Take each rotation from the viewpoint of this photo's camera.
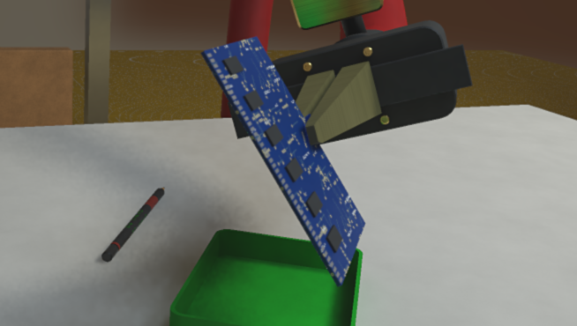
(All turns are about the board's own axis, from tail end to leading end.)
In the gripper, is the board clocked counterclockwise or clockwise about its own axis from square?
Counterclockwise
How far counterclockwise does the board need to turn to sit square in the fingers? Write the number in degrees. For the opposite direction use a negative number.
-15.9
